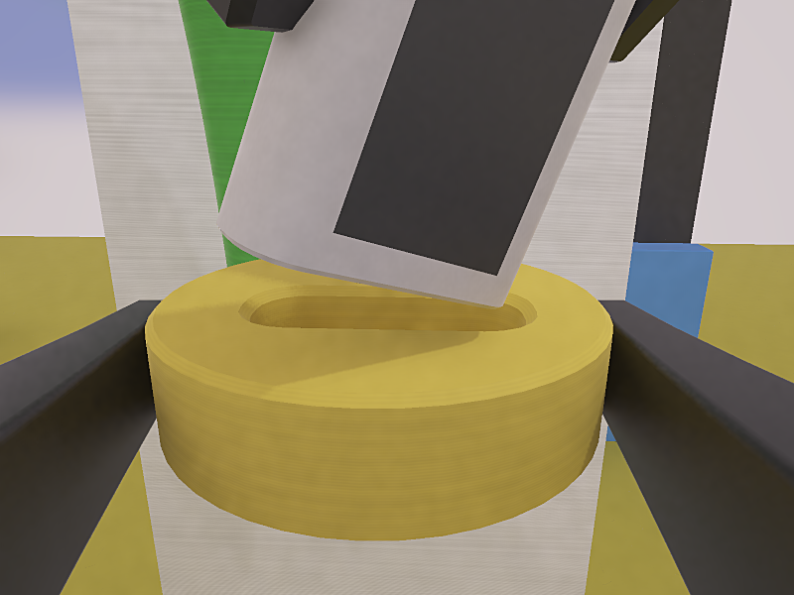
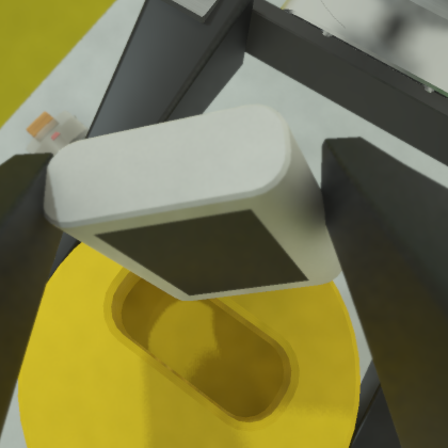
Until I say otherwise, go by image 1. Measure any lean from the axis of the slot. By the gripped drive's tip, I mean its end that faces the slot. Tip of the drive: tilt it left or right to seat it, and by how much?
Right by 20.6°

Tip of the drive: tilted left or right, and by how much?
Left by 20.6°

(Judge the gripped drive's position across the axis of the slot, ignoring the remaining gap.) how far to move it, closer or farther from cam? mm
farther, 20.4 mm

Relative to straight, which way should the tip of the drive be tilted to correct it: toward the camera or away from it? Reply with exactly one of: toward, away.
away

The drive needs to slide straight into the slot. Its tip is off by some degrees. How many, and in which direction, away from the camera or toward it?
4.3 degrees, toward the camera.

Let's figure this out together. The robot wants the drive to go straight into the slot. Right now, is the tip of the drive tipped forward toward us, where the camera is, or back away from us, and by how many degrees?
Forward toward us, 4.3 degrees.

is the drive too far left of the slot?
yes
